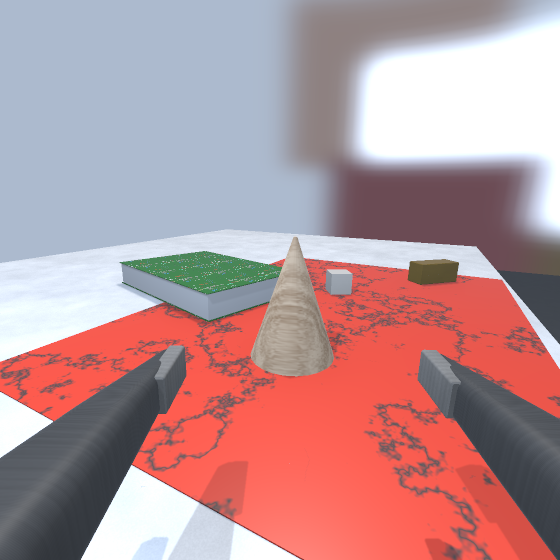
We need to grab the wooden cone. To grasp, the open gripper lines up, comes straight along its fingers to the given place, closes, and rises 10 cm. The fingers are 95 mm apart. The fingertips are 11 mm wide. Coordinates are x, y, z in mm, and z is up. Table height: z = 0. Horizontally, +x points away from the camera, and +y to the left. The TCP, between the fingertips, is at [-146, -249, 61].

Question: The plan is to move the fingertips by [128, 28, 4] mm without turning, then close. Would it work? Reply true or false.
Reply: true

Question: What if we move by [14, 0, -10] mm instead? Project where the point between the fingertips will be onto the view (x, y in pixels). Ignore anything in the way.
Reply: [299, 367]

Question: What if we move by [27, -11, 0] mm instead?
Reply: [320, 335]
